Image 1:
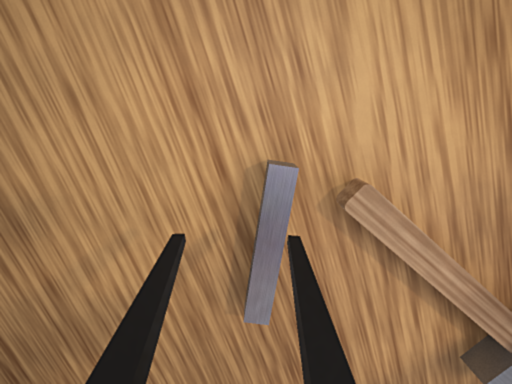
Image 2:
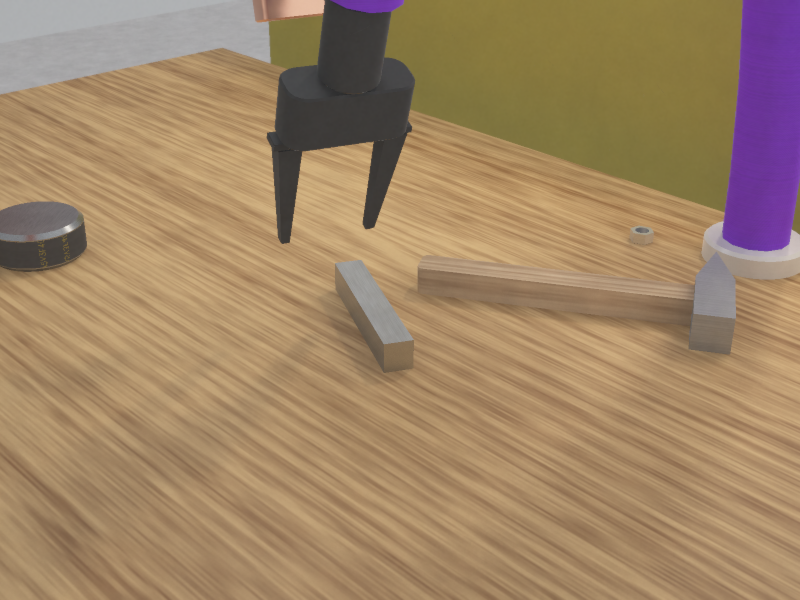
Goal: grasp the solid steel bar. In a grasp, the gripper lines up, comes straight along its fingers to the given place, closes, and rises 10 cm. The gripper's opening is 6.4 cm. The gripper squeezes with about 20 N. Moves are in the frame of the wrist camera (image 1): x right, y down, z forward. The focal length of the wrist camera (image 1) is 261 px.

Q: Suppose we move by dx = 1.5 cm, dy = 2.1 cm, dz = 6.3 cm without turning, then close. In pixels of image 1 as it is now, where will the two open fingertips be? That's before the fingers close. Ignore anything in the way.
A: [222, 248] and [296, 249]

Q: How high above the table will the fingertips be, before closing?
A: 1.6 cm

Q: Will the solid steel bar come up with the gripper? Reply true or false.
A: true
